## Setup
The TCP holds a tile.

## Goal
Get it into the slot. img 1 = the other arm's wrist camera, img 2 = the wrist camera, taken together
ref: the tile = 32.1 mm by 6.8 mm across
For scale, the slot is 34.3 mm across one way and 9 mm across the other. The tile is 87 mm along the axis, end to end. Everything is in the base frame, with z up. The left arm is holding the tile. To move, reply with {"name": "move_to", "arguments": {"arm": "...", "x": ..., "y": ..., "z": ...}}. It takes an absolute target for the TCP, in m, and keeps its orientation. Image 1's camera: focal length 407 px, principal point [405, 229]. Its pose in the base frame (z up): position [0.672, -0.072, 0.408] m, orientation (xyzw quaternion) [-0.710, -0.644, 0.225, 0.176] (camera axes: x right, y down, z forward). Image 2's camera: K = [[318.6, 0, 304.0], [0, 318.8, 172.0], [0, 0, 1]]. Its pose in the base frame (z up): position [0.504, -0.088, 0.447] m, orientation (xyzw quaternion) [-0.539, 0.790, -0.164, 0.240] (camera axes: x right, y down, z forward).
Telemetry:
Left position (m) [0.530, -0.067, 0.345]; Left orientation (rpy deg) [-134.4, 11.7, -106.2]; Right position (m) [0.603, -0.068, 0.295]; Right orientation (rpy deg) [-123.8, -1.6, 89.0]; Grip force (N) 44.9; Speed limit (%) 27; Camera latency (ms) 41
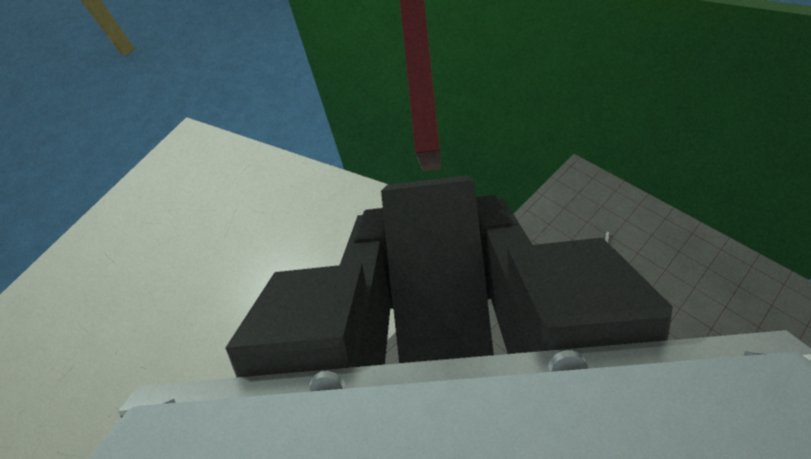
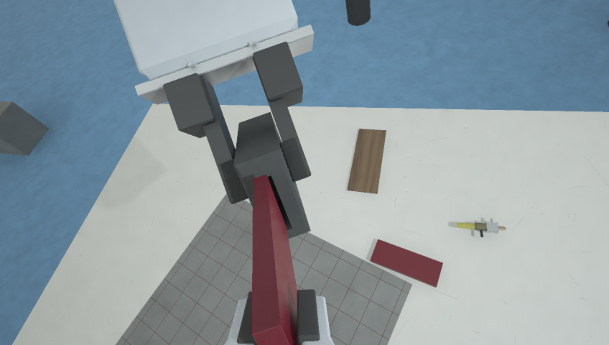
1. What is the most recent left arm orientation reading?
[-134.4, 11.7, -106.2]
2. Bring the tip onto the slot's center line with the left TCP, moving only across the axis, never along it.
{"name": "move_to", "arguments": {"arm": "left", "x": 0.527, "y": -0.067, "z": 0.340}}
